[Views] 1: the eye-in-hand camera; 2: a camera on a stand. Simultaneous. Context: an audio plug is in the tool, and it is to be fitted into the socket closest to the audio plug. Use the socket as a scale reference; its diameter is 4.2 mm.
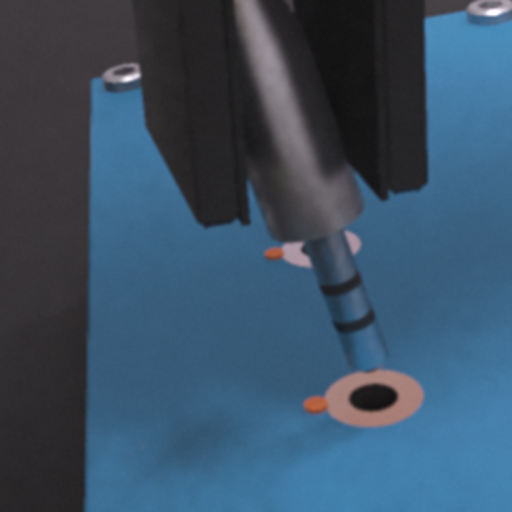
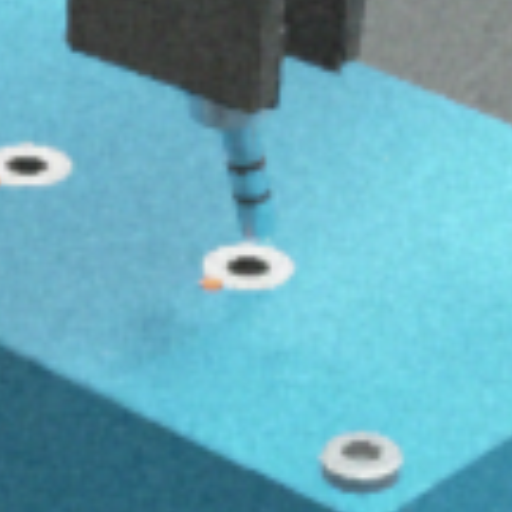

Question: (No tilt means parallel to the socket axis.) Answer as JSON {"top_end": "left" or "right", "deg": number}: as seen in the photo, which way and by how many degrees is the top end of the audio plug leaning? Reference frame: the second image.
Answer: {"top_end": "left", "deg": 10}

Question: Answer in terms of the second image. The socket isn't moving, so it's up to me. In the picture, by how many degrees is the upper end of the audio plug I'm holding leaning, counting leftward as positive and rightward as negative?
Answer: 10°

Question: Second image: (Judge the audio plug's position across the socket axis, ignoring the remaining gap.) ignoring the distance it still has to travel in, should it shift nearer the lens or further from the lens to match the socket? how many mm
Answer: further from the lens, 0.9 mm

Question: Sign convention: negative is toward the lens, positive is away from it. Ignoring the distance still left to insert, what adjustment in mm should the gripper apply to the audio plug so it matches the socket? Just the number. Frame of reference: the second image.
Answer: 0.9

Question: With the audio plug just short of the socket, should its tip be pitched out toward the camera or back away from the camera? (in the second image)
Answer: Out toward the camera

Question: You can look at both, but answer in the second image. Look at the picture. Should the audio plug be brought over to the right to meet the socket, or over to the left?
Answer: left

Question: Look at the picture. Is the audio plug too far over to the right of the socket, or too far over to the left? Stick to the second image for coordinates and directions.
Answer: right
